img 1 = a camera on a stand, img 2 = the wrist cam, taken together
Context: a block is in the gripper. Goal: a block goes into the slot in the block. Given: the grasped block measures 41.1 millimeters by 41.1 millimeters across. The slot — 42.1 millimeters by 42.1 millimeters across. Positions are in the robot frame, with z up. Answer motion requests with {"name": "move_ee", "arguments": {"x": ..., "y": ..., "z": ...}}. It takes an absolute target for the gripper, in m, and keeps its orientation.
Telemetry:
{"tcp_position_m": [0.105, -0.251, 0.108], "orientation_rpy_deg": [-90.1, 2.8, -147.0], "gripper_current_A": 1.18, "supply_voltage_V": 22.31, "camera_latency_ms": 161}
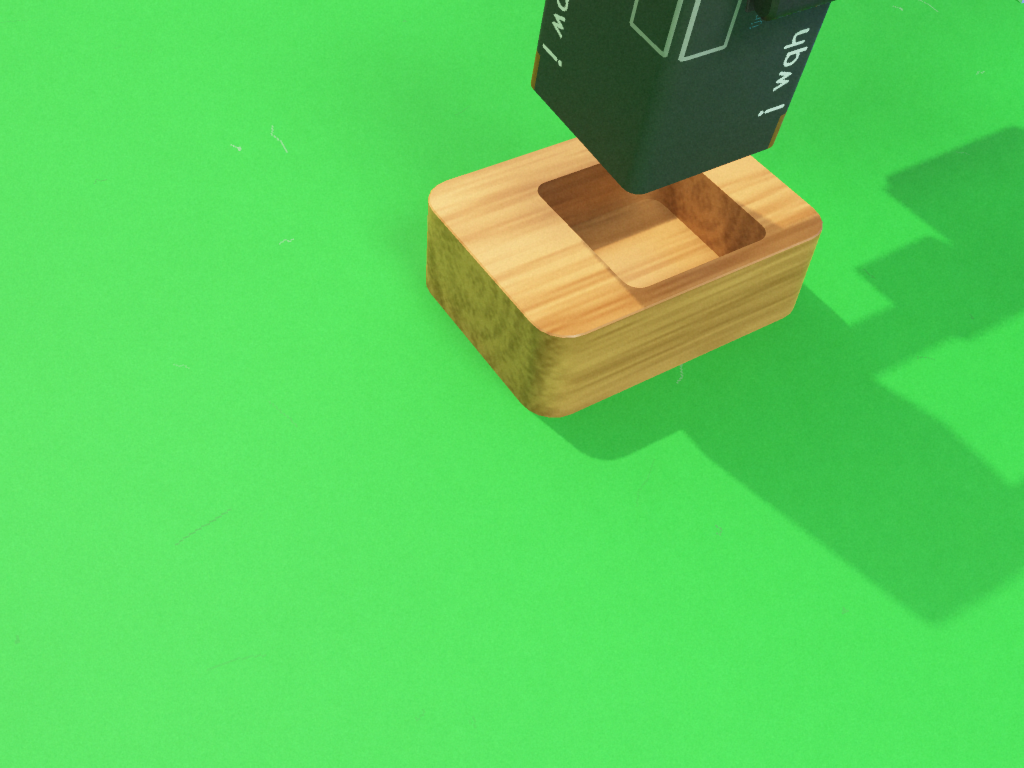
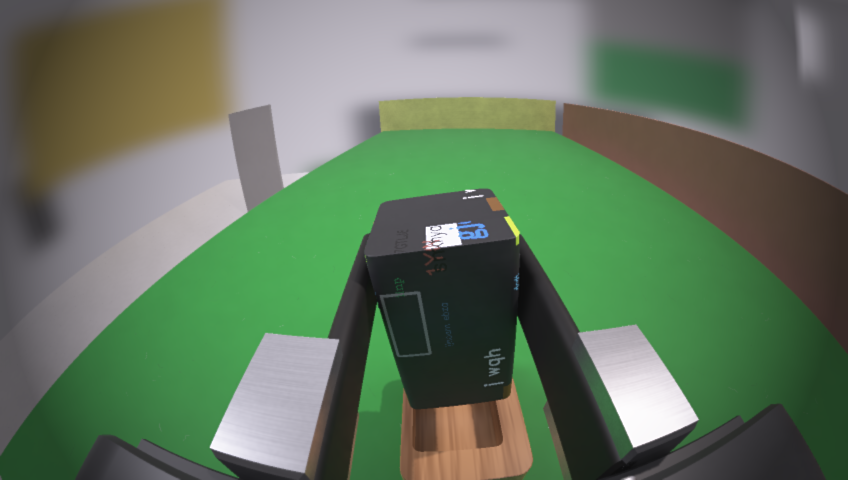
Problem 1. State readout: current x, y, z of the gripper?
[0.105, -0.251, 0.108]
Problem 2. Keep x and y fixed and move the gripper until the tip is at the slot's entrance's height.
{"name": "move_ee", "arguments": {"x": 0.105, "y": -0.251, "z": 0.078}}
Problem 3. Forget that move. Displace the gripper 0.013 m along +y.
{"name": "move_ee", "arguments": {"x": 0.105, "y": -0.238, "z": 0.108}}
